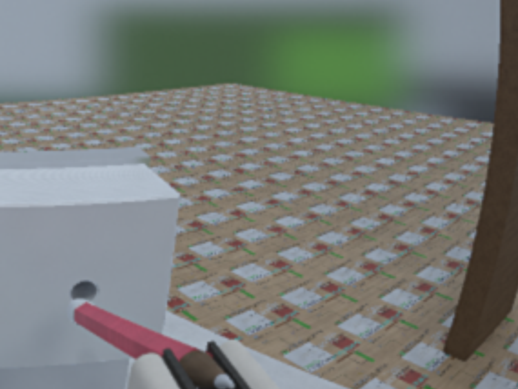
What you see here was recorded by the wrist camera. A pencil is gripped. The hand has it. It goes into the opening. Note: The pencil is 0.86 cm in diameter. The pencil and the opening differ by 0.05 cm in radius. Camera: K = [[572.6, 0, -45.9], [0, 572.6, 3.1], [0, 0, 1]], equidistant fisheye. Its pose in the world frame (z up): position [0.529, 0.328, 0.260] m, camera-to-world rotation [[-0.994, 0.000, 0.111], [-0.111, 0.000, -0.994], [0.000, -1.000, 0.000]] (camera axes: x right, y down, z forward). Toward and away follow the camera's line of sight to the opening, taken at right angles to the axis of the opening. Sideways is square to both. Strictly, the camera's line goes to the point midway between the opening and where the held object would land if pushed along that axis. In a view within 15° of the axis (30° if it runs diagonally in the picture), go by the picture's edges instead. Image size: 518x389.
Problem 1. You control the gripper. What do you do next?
Tilt the pencil's rear end 10° left and 21° away from the camera, pivoting on its leading end. Move the pencil 0.4 cm right and 0.2 cm away from the camera. Then slide it straight in.
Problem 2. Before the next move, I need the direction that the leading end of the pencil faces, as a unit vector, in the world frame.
[0.12, -0.91, -0.39]
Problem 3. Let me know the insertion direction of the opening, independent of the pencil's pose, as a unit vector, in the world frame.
[0.11, -0.99, 0.00]
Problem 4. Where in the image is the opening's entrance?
(84, 293)
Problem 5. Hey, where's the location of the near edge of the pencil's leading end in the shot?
(74, 302)
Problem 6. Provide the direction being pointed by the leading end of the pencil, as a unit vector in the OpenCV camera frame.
[-0.02, 0.39, 0.92]
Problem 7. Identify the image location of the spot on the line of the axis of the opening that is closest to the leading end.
(91, 310)
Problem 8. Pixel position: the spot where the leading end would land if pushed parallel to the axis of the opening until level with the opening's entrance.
(71, 293)
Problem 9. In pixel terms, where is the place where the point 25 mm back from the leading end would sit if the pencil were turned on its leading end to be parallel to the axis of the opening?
(94, 350)
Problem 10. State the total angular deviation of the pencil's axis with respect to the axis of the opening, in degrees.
23
